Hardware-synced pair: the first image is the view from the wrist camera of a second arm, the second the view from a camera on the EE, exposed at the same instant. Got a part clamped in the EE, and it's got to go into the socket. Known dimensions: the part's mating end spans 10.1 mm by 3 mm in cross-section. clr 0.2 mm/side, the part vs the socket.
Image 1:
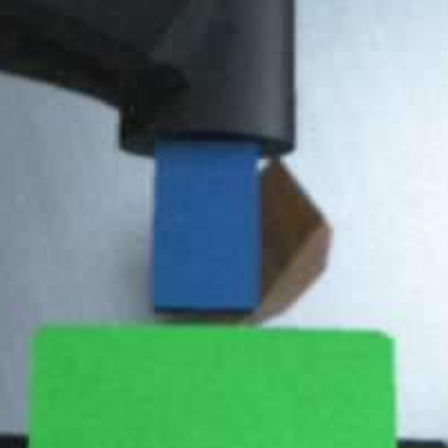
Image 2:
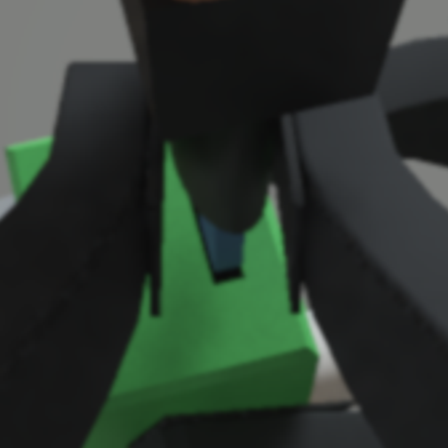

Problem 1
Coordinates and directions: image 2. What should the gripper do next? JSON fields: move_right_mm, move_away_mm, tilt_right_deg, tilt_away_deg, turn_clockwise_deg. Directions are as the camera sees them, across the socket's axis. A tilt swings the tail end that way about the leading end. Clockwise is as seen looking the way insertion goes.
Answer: {"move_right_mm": 0.0, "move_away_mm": 0.1, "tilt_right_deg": 0, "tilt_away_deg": 0, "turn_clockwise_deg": 0}
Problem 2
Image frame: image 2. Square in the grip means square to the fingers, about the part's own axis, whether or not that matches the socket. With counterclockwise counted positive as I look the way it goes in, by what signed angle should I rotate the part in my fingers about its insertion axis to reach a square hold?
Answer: -13.8°
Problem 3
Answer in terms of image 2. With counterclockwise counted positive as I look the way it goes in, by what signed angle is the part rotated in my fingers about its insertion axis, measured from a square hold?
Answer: 13.8°
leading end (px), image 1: (204, 310)
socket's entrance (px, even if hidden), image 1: (204, 338)
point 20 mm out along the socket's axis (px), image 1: (207, 142)
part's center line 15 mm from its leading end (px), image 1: (206, 163)
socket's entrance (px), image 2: (216, 237)
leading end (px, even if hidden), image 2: (216, 226)
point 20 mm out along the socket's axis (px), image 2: (217, 146)
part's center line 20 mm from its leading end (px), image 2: (217, 132)
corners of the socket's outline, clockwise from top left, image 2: (188, 198), (219, 190), (245, 277), (213, 285)
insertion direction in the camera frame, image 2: [-0.06, 0.49, 0.87]
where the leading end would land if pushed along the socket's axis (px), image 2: (216, 237)
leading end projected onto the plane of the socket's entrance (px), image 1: (203, 338)
